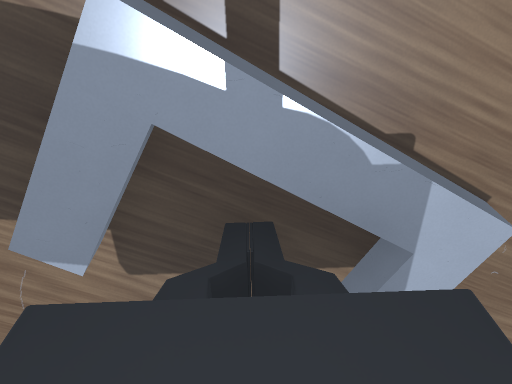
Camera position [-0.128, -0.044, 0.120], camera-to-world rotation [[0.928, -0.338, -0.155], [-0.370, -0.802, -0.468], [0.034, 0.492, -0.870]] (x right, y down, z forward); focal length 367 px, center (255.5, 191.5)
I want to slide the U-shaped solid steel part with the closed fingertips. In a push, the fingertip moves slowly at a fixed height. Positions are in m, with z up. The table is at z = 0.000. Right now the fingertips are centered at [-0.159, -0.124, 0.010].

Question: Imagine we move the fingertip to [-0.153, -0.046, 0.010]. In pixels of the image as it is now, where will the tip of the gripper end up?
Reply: [161, 29]

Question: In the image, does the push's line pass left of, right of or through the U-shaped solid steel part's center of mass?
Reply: Left of it

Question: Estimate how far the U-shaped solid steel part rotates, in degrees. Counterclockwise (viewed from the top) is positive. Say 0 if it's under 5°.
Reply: -18

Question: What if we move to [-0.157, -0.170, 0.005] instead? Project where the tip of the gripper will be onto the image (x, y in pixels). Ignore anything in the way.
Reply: [292, 314]
